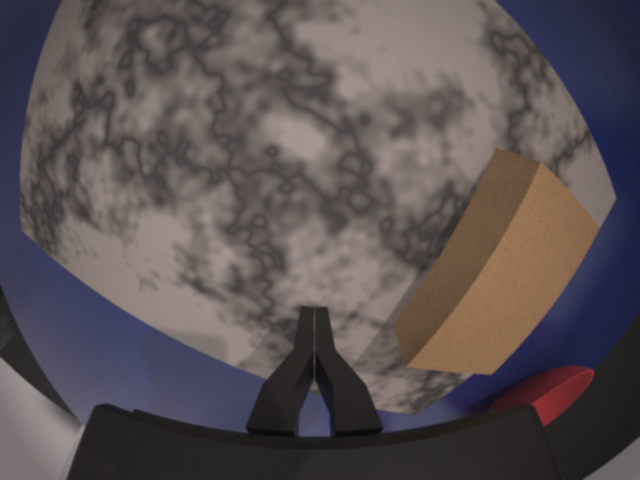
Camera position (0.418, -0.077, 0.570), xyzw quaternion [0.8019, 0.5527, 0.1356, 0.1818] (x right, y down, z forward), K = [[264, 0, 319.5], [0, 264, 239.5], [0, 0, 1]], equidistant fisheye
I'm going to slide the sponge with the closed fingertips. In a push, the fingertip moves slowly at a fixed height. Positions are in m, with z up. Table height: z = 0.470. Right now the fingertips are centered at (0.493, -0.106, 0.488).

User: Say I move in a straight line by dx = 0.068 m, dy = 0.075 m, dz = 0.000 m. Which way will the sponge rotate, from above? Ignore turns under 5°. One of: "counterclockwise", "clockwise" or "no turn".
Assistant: counterclockwise

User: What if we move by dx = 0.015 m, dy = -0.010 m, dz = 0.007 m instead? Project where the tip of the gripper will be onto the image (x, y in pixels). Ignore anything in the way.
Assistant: (305, 360)
